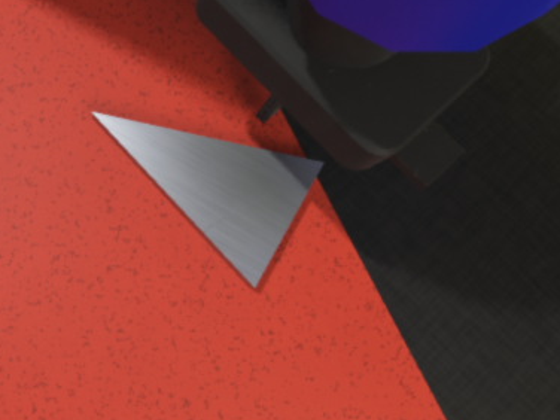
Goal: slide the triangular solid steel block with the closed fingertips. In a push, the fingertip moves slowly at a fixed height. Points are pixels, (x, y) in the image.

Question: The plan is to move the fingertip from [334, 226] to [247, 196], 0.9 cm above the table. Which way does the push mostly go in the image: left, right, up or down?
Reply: left

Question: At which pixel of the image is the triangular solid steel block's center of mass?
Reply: [220, 188]

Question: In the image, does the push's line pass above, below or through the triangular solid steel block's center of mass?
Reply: Through it

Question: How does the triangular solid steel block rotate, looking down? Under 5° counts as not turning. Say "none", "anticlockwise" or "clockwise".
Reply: none
